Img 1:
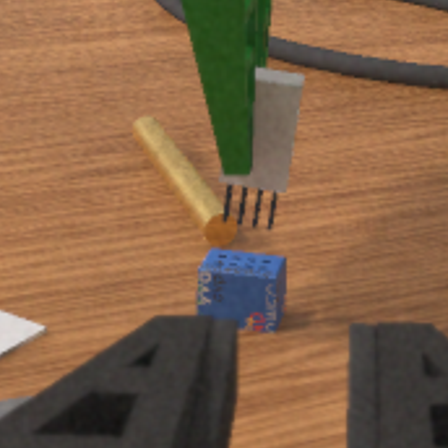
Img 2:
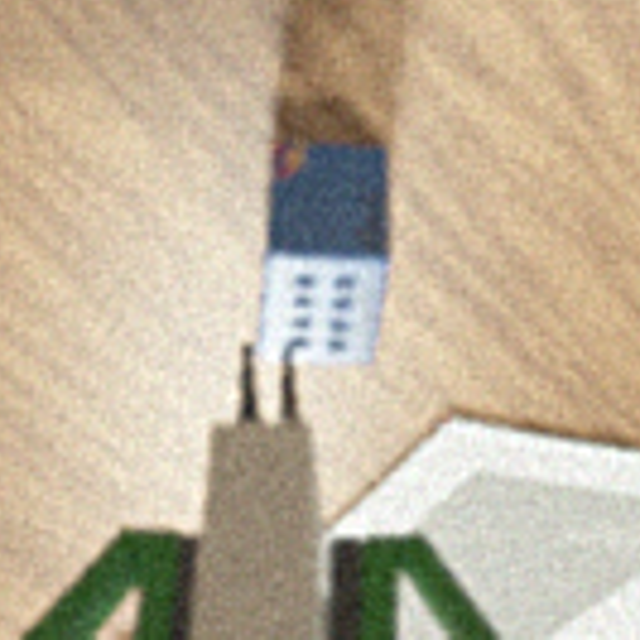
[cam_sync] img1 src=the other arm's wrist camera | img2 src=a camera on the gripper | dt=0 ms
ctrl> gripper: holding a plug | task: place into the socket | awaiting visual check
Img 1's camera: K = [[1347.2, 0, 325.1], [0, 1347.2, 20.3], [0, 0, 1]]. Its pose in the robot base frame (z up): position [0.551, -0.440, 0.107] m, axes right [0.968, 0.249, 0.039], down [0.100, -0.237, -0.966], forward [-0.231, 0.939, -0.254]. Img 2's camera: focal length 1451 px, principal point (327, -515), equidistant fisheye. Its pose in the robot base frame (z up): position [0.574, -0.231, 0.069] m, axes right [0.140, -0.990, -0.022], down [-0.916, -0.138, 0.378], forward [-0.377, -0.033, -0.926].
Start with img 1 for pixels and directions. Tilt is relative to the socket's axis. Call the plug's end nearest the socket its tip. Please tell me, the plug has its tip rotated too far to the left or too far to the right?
Too far to the left.
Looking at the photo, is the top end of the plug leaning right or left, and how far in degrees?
Right, 6°
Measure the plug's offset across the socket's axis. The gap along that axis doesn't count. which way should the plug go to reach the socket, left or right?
left
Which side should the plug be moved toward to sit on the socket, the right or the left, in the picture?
left
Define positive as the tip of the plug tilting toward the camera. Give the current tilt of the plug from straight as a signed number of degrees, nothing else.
-2
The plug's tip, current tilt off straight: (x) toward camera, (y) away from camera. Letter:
y
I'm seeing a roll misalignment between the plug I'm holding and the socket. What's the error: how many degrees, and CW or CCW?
7° CCW
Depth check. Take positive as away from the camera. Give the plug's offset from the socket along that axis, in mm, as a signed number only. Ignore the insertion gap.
+2.9
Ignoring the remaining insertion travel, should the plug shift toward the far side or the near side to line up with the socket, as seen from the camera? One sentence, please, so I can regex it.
It should shift toward the near side.
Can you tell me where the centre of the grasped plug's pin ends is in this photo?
(247, 222)
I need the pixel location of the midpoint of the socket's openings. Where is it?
(242, 261)
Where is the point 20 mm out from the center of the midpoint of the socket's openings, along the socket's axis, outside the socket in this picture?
(245, 148)
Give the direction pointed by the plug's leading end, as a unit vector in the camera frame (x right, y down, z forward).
[-0.15, 0.95, 0.28]
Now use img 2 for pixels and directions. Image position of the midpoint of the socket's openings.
(321, 314)
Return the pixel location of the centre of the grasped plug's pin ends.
(272, 380)
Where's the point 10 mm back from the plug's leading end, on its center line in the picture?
(267, 501)
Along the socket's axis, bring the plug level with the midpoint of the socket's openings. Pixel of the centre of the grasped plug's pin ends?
(276, 311)
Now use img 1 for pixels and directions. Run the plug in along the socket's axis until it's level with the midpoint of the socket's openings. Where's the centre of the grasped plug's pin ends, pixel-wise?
(247, 254)
